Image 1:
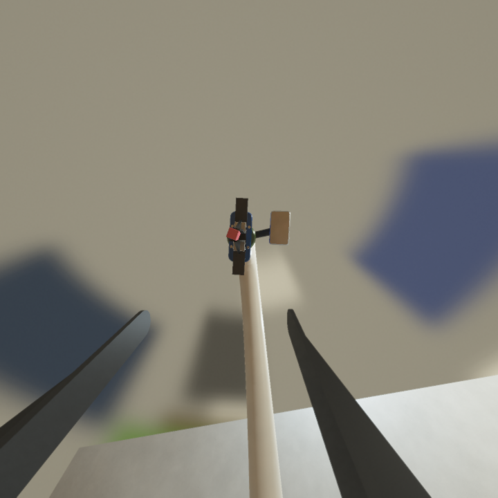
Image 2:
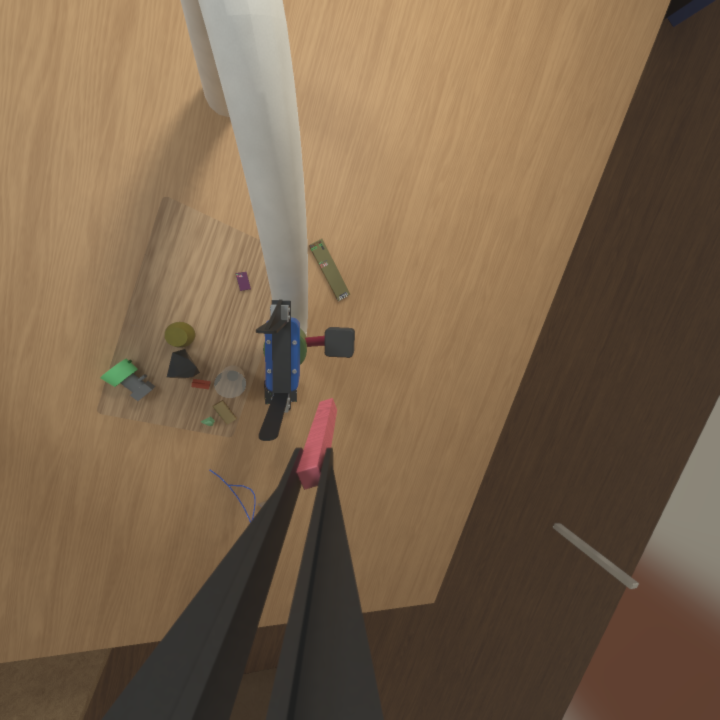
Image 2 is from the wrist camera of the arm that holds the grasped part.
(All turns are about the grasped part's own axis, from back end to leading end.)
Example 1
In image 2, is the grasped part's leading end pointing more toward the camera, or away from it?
Away

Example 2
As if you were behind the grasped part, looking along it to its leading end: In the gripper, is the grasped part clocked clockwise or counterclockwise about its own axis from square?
Counterclockwise

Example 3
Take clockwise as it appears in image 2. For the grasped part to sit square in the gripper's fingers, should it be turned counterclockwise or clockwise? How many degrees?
Clockwise, 18°
